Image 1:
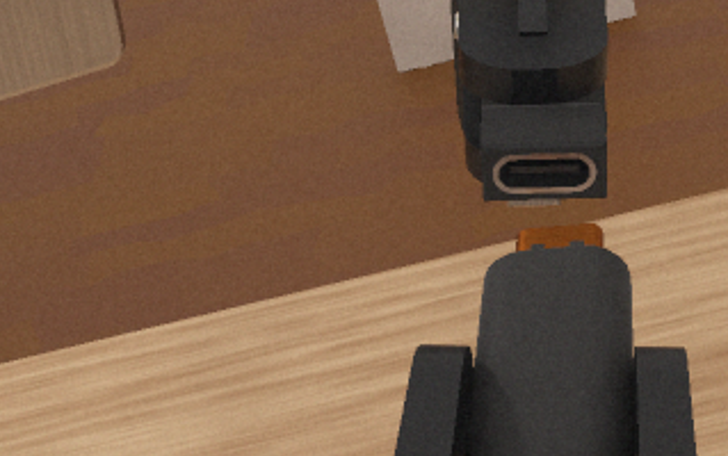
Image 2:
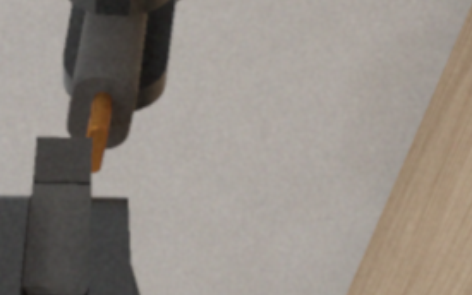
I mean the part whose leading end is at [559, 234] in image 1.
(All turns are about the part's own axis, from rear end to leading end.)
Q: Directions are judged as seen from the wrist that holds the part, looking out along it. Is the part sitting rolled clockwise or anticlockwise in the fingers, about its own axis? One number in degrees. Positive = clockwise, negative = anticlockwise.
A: -6.9

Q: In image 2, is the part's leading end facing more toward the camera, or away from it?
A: toward

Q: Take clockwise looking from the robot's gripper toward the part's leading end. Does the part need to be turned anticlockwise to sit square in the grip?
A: no

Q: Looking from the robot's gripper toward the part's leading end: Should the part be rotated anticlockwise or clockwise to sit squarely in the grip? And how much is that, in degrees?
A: clockwise, 6.9°

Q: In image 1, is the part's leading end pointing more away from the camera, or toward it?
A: away
